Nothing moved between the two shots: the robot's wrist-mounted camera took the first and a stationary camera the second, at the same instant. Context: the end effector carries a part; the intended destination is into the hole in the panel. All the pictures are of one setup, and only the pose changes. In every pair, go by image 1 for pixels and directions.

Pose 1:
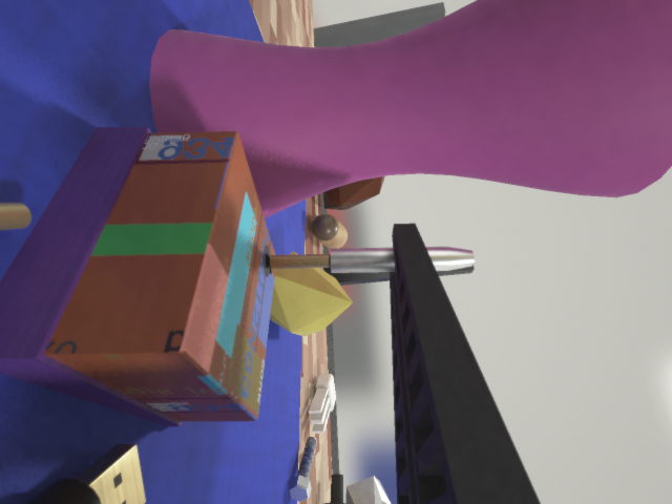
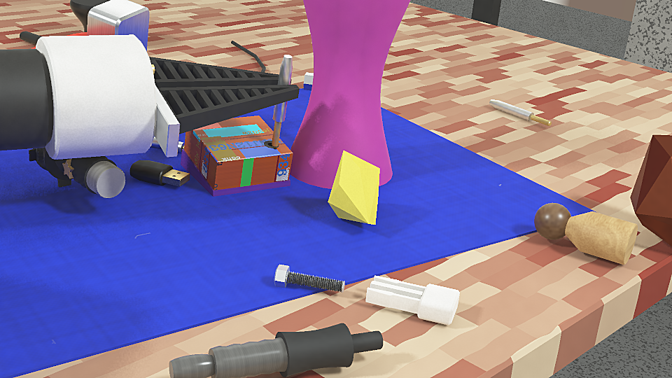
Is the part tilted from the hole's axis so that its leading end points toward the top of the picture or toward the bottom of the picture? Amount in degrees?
0.0 degrees
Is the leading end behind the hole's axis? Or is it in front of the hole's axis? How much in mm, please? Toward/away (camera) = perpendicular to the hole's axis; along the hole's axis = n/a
2.4 mm behind
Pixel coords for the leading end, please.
(269, 261)
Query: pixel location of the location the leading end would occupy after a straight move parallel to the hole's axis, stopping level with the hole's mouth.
(268, 261)

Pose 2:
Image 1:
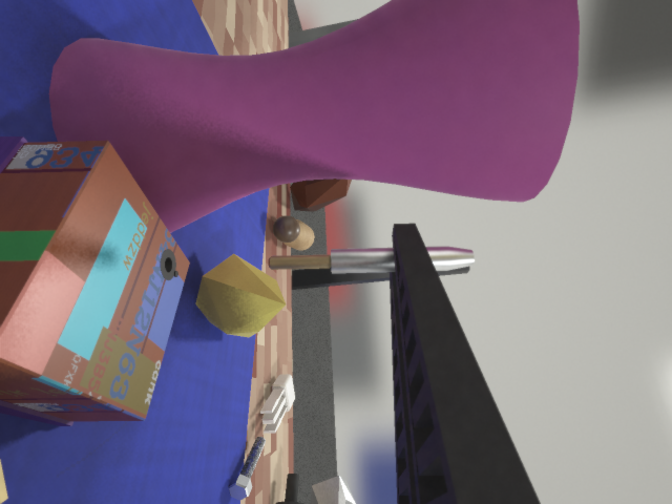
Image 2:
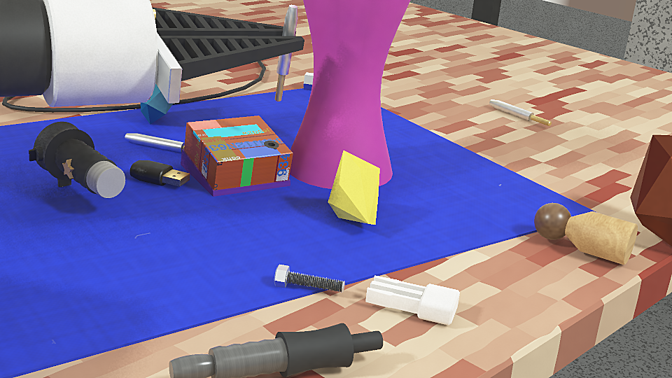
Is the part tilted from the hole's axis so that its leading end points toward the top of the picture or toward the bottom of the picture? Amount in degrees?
0.4 degrees down
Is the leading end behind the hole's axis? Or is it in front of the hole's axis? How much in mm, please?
0.0 mm
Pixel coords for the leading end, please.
(269, 262)
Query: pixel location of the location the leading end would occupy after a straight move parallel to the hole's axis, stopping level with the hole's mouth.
(168, 264)

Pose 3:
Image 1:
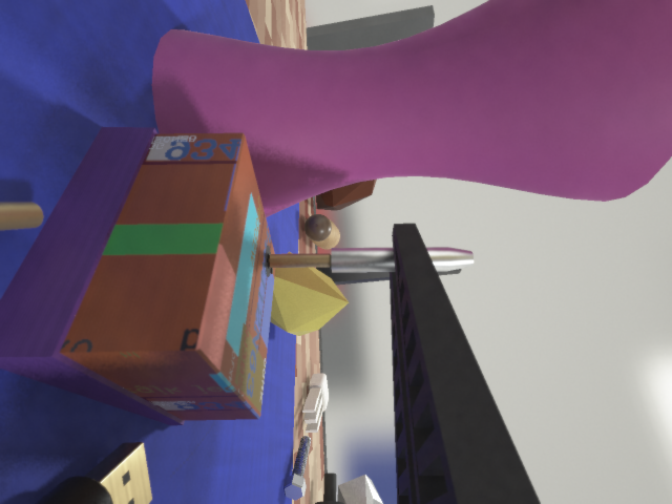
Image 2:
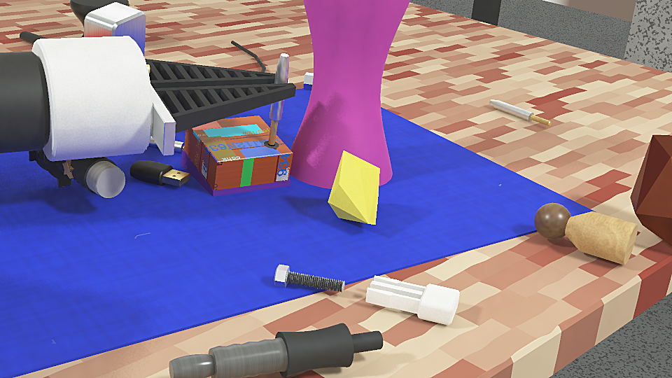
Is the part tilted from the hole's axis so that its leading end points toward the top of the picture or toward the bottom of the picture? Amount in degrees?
0.2 degrees up
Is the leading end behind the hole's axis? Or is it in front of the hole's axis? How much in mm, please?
0.1 mm in front
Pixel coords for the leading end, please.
(268, 260)
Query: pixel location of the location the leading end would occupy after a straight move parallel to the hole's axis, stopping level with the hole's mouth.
(268, 260)

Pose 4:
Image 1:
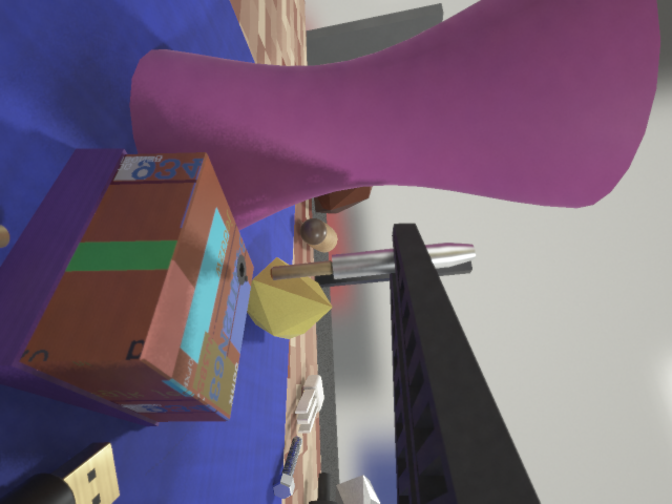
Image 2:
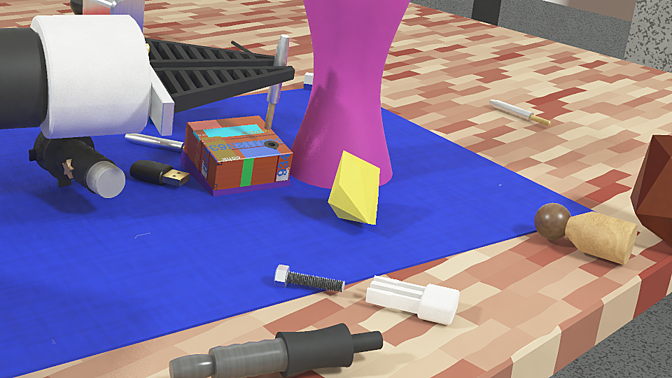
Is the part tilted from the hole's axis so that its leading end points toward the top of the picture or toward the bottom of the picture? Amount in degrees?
5.1 degrees down
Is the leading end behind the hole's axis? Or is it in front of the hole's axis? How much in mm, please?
3.6 mm in front
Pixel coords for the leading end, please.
(271, 273)
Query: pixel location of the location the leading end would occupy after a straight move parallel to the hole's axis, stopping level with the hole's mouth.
(238, 274)
